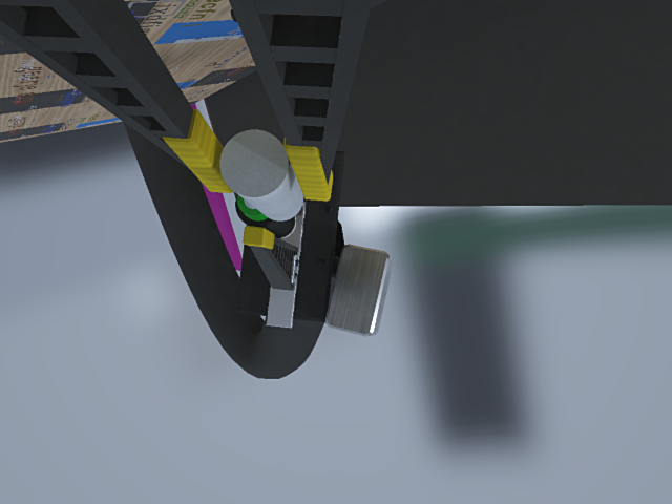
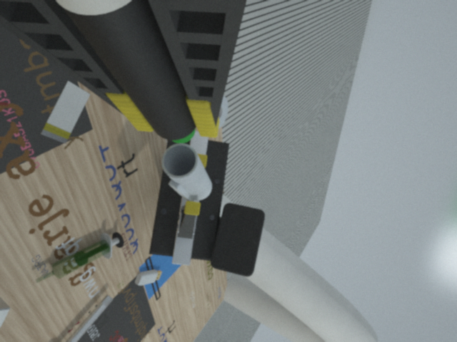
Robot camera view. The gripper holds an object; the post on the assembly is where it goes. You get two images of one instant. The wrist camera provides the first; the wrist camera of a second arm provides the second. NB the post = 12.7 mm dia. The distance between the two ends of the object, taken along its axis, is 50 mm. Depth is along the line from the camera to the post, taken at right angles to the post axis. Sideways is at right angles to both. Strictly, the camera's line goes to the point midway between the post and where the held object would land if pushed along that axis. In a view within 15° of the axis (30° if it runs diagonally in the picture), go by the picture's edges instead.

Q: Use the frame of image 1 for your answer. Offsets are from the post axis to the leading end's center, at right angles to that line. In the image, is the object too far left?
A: No
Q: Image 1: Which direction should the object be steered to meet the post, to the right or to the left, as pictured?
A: It should be steered to the left.
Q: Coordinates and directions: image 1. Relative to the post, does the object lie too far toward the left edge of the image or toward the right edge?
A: It lies too far toward the right edge.
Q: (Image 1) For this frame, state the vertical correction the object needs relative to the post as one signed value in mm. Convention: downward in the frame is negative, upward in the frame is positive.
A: +0.6 mm
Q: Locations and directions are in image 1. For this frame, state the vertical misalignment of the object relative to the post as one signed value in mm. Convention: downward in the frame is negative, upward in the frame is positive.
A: -0.6 mm
